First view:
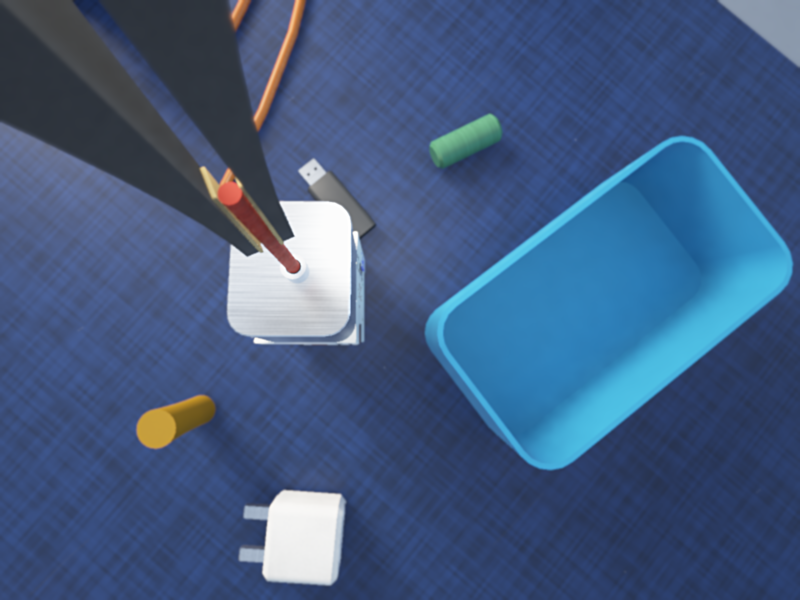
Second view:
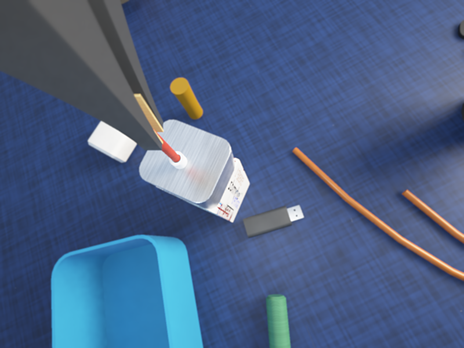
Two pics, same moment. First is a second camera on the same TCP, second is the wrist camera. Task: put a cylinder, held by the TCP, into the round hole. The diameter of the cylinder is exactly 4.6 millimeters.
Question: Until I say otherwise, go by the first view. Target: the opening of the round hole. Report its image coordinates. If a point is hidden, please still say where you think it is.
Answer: (293, 266)
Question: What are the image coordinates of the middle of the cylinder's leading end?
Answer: (292, 266)
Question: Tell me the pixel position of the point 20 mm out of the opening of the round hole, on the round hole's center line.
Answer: (278, 250)
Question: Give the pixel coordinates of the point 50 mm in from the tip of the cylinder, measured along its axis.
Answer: (246, 213)
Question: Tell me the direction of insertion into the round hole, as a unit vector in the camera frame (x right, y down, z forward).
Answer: [-0.04, 0.15, 0.99]
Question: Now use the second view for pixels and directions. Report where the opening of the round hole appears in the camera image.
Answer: (176, 158)
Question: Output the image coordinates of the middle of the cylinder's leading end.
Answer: (176, 158)
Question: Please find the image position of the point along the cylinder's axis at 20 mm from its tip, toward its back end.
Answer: (163, 146)
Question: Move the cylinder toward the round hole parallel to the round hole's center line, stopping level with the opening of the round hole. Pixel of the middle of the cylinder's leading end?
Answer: (176, 158)
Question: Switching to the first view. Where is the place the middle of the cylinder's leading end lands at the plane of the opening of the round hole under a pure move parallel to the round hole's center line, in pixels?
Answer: (293, 266)
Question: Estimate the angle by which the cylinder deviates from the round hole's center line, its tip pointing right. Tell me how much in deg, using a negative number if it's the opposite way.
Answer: 0
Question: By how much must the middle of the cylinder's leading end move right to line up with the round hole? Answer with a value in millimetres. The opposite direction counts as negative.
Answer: 0
